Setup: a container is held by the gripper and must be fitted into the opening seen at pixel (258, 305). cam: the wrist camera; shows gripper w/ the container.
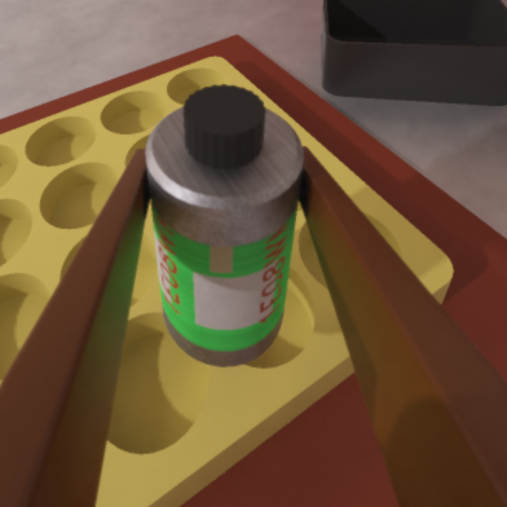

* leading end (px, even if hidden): (222, 301)
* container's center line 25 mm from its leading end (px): (222, 260)
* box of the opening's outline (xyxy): [205, 255, 314, 367]
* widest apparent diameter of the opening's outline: 116 px
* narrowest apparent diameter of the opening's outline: 107 px
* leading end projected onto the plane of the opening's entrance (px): (226, 338)
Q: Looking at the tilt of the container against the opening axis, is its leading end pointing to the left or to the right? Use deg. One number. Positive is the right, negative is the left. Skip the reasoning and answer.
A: -4
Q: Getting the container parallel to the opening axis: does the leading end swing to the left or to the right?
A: right
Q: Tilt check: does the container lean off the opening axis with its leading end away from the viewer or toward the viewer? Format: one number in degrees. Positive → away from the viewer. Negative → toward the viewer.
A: -2
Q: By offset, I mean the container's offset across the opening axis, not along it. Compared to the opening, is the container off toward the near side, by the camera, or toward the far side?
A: Toward the near side, 12.8 mm.
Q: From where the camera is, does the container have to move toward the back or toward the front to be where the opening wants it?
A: back
